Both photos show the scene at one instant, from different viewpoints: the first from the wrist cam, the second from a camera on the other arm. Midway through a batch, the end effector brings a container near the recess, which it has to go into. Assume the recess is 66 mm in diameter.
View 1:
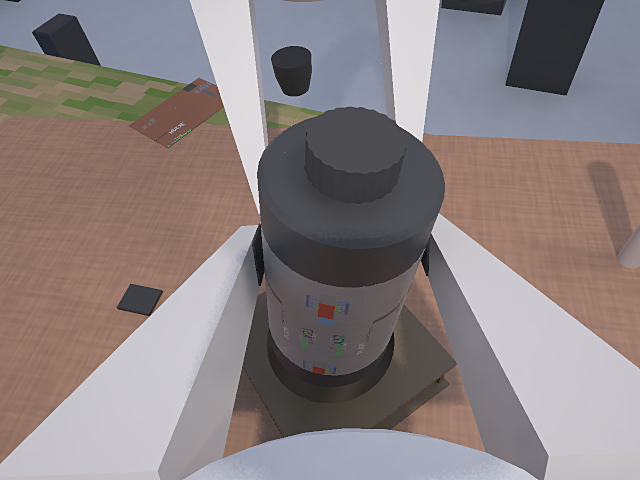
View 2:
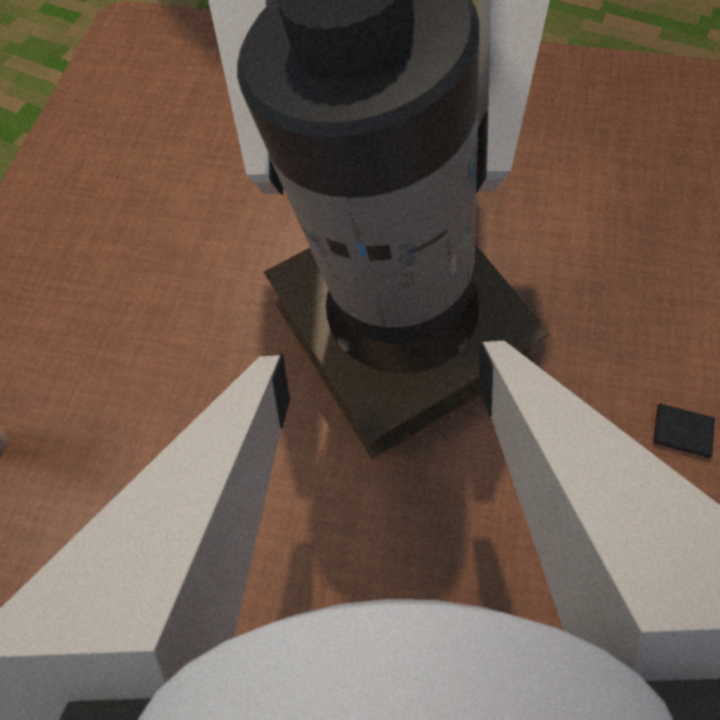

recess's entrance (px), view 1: [330, 338]
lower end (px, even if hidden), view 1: [328, 330]
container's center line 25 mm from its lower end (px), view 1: [332, 305]
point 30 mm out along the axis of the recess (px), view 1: [325, 310]
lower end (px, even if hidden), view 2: [402, 282]
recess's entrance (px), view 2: [401, 303]
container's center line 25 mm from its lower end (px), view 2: [395, 246]
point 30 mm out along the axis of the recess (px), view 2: [403, 264]
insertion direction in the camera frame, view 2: [0.05, 0.39, 0.92]
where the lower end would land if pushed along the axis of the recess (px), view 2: [401, 298]
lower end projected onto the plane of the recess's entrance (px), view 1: [330, 342]
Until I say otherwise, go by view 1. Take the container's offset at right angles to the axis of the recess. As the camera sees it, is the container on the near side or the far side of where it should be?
the near side
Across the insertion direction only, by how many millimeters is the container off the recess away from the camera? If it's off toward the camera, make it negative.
-2.1 mm
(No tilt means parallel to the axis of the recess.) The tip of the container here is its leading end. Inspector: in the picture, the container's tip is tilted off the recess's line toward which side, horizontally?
Left
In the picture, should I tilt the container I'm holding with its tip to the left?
No
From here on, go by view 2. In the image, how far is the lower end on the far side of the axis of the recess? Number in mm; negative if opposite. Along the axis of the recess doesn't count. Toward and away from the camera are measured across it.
+2.1
